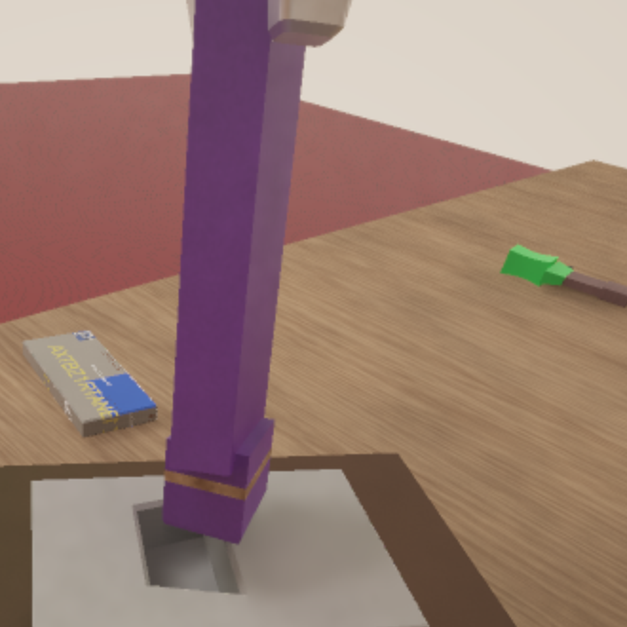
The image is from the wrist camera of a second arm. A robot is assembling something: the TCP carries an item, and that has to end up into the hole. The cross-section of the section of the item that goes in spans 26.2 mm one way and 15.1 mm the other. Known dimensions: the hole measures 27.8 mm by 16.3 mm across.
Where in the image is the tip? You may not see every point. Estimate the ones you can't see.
[215, 511]
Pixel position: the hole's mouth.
[184, 540]
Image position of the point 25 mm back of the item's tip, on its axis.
[226, 381]
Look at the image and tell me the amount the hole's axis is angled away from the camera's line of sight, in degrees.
46
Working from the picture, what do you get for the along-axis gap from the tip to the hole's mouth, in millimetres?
7.3
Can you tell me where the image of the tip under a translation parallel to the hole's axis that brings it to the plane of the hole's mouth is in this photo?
[210, 539]
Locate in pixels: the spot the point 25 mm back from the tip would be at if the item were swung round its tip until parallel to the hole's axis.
[234, 399]
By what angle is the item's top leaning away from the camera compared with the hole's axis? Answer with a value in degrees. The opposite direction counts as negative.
+19
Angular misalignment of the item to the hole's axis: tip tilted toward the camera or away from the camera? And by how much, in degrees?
19° toward
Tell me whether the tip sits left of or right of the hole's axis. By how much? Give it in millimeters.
5.0 mm right
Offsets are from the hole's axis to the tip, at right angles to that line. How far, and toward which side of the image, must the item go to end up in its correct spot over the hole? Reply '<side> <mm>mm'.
left 5.0mm
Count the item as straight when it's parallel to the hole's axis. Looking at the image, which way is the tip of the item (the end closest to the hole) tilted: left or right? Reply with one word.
right
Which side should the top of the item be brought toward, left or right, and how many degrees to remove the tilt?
Right, 4°
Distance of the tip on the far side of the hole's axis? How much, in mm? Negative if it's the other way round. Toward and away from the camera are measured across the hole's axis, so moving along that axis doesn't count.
+1.4
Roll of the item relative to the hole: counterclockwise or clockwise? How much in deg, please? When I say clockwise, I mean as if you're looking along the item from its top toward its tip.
28° clockwise
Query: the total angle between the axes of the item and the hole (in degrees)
19
